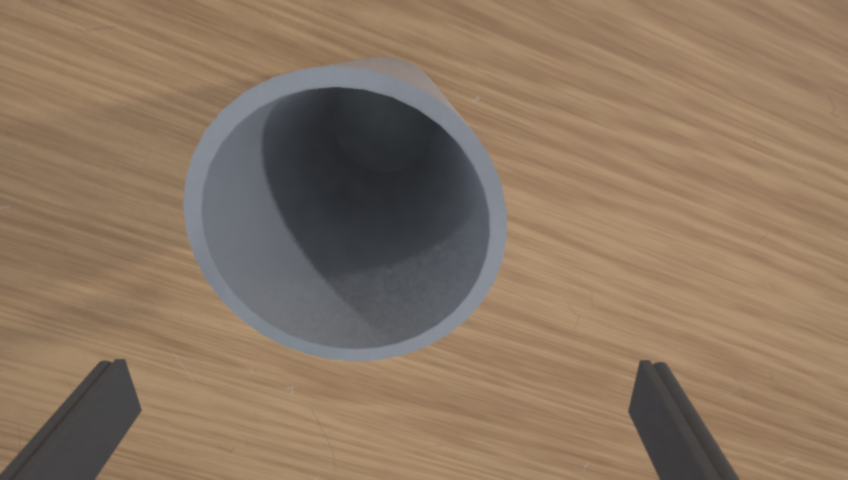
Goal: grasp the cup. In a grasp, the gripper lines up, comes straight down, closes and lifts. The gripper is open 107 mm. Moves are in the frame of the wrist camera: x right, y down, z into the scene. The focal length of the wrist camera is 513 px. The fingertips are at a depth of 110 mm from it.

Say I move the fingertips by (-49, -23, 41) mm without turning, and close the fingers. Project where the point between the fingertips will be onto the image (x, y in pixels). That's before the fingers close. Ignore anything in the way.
(227, 267)

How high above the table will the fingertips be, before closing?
64 mm

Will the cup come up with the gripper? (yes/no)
no
